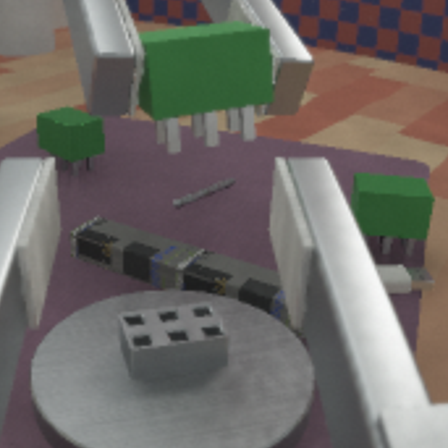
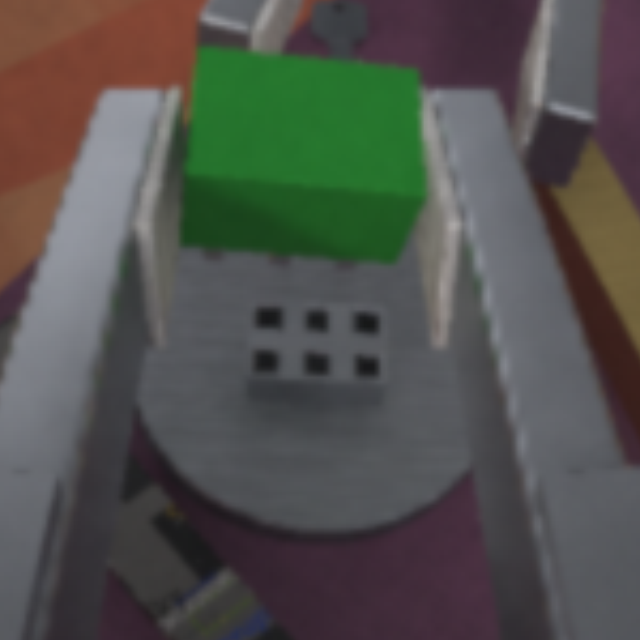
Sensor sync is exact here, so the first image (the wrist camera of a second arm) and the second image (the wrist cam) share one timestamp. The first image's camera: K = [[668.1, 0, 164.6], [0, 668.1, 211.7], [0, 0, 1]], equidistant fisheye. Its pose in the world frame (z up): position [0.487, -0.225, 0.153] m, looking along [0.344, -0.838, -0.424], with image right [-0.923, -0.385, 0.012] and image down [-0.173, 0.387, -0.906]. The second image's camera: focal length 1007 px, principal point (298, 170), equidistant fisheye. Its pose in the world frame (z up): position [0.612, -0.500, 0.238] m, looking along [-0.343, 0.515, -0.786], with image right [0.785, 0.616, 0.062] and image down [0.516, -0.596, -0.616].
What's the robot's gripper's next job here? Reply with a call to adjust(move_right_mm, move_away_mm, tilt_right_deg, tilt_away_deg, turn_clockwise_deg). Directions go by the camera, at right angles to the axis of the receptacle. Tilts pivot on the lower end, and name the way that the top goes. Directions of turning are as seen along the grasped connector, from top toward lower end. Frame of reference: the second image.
adjust(10.9, 11.1, -6, 4, 1)
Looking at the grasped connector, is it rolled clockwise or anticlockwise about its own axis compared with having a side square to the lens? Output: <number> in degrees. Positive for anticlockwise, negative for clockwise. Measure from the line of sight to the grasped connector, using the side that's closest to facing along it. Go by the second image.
12
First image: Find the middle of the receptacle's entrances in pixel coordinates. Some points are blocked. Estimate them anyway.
(173, 324)
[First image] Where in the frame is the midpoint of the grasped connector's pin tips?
(205, 139)
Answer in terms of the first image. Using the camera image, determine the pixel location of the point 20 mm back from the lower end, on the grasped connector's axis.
(200, 77)
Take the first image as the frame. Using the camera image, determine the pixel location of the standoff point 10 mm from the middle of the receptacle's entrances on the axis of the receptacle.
(174, 299)
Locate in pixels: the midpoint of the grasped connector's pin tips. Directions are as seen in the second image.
(279, 228)
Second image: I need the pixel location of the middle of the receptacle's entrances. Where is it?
(318, 340)
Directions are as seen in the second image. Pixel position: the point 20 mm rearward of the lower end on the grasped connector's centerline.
(295, 168)
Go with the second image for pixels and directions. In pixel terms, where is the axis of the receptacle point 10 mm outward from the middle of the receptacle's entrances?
(321, 319)
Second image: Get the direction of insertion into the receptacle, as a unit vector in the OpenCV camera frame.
[-0.06, 0.62, 0.79]
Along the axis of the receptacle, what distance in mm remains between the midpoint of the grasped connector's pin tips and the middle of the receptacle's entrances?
60.9 mm
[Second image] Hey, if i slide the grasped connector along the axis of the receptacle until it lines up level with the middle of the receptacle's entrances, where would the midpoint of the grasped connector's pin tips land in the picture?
(267, 375)
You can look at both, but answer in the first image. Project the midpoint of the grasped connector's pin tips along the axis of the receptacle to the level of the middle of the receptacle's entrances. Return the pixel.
(198, 304)
